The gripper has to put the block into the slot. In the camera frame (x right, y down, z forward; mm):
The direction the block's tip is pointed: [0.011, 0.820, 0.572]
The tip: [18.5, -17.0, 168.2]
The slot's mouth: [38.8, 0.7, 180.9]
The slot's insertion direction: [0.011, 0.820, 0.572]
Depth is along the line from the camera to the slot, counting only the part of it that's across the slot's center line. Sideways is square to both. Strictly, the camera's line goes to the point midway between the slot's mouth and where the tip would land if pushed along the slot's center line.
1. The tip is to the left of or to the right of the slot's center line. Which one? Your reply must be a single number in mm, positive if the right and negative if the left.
-19.7

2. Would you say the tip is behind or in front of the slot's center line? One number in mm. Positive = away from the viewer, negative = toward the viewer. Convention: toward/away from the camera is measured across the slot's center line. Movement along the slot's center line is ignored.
-3.9

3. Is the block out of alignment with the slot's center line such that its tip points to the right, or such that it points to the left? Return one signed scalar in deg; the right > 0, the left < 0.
0.0
